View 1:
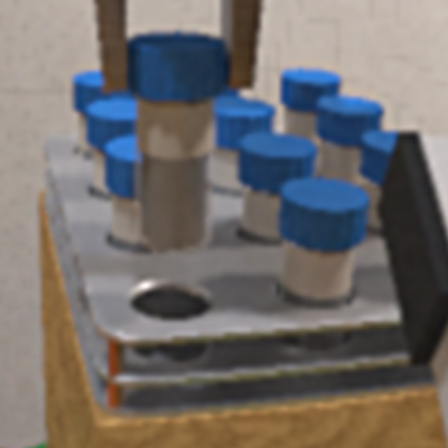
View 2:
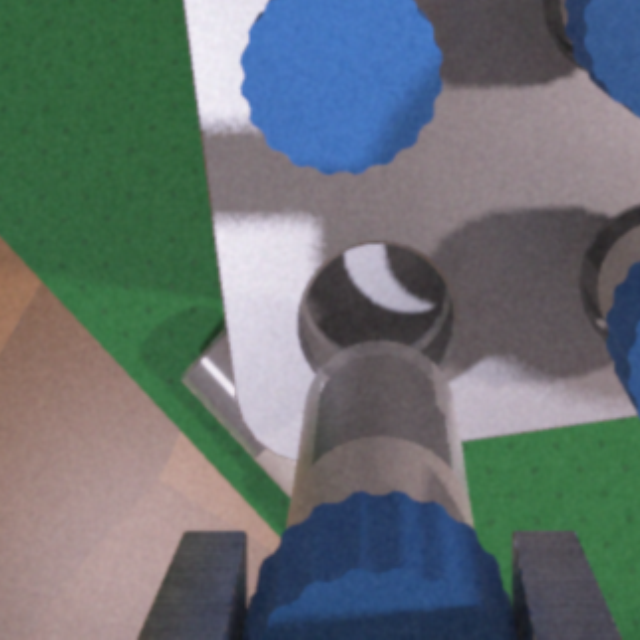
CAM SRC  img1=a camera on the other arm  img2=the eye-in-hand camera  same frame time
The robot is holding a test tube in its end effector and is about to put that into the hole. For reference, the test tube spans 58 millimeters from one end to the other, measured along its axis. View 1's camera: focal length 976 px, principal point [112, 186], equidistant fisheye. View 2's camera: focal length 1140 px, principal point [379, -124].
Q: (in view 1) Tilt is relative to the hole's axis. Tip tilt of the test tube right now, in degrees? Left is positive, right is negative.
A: -2°

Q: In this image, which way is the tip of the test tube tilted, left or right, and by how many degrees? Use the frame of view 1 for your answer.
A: Right, 2 degrees

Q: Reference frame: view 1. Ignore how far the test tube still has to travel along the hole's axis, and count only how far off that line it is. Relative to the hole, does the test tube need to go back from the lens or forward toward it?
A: Back from the lens, 4.5 mm.

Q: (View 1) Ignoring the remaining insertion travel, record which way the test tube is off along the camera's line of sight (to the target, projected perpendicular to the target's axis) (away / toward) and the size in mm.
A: Toward, 4.5 mm
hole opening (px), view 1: [170, 300]
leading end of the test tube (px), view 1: [173, 239]
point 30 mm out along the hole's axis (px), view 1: [175, 207]
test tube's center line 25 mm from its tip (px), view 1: [174, 157]
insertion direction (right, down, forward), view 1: [-0.02, 0.93, 0.36]
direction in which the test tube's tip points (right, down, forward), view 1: [0.01, 0.93, 0.36]
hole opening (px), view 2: [378, 322]
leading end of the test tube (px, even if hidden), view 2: [379, 413]
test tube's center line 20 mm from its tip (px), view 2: [379, 490]
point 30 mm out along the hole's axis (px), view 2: [385, 409]
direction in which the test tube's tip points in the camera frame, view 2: [0.00, 0.00, 1.00]
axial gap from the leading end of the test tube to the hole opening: 21.7 mm
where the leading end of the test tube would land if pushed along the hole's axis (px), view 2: [375, 349]
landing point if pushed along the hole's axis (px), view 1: [170, 307]
